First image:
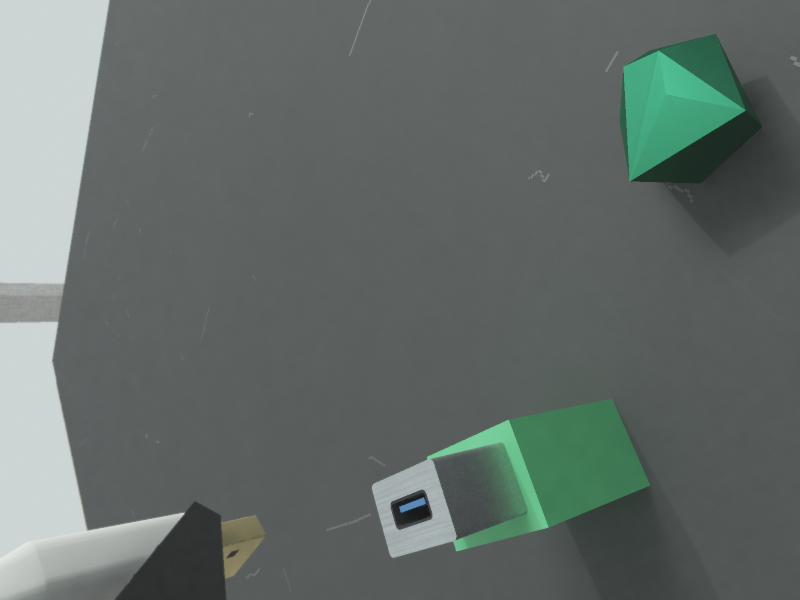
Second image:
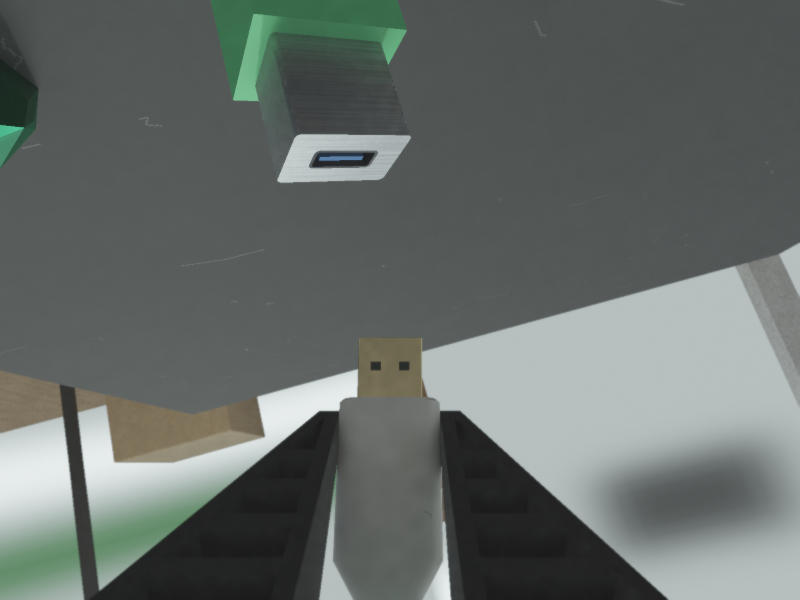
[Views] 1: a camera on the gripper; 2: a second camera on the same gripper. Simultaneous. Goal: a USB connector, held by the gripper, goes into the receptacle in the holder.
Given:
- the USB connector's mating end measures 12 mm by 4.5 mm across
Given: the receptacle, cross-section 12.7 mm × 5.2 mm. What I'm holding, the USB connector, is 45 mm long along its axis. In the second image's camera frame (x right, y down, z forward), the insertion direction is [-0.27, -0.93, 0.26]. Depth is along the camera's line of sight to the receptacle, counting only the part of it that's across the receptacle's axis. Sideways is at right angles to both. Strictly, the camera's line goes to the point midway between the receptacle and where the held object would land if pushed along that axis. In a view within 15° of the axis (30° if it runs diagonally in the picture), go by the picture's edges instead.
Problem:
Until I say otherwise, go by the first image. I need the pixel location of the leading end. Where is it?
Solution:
x=245, y=545
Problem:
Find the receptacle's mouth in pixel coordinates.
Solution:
x=410, y=510
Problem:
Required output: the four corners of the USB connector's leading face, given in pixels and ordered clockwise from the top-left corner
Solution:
x=256, y=514, x=267, y=535, x=233, y=576, x=223, y=555
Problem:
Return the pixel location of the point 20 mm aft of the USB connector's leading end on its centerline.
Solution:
x=144, y=572
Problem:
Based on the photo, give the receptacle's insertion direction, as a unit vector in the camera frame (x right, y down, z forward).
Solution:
[0.76, 0.00, 0.65]
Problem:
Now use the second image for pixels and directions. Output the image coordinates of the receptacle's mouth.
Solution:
x=343, y=159
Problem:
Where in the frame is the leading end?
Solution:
x=390, y=340
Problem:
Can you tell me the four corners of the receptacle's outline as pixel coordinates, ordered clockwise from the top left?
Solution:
x=318, y=152, x=375, y=152, x=367, y=165, x=311, y=166
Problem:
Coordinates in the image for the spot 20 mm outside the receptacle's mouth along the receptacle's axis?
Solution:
x=367, y=246
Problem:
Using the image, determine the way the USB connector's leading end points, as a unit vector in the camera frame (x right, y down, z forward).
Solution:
[0.00, -0.92, 0.39]
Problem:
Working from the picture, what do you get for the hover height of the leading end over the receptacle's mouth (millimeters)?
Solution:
39
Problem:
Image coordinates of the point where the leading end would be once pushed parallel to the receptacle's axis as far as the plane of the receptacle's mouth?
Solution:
x=342, y=165
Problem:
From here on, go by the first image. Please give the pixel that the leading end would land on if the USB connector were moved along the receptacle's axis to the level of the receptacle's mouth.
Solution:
x=405, y=499
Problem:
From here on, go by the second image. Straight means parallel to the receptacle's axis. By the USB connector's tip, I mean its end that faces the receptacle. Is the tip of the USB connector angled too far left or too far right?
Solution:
Too far right
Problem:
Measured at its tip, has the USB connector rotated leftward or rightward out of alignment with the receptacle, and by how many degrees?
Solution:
Rightward, 15°
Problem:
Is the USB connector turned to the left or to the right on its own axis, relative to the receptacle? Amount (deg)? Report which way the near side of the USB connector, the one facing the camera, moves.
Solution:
24° left
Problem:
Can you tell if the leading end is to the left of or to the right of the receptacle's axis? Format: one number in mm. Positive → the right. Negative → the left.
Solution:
-1
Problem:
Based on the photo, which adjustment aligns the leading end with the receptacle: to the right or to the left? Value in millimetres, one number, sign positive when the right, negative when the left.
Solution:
1
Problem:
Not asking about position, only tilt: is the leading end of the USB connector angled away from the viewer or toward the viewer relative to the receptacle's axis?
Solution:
away
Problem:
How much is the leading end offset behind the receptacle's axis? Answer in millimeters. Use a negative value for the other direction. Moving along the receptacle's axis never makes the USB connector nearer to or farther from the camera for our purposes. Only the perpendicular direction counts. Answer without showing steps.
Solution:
3
